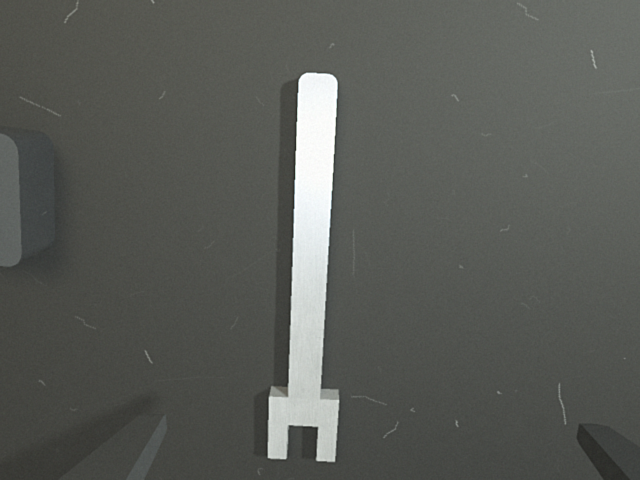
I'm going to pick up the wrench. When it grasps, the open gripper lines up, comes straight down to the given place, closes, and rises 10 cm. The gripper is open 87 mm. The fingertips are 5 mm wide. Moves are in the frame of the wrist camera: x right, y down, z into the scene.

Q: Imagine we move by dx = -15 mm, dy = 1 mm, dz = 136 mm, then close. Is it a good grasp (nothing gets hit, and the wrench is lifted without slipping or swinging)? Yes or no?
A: Yes
